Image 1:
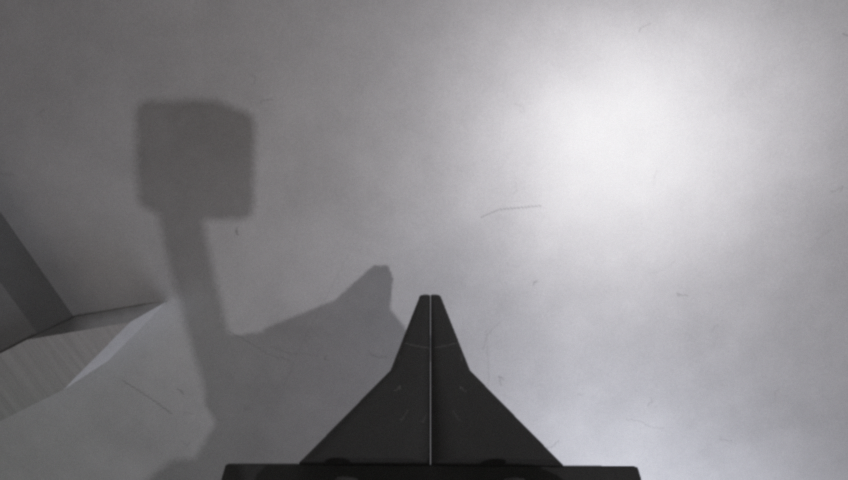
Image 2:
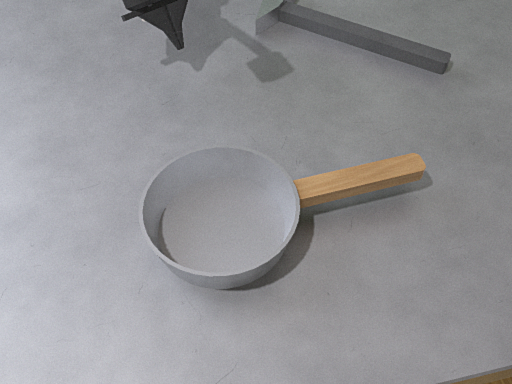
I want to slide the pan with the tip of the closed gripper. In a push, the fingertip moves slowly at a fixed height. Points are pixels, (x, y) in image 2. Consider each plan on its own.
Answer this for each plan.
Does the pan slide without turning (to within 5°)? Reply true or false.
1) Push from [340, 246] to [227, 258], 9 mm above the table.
false
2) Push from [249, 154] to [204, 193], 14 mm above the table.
false
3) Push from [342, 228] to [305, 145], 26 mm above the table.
false
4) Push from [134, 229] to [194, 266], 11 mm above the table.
false
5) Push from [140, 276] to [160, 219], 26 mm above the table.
false
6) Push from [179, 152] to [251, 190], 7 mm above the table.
false
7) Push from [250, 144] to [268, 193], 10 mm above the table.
false
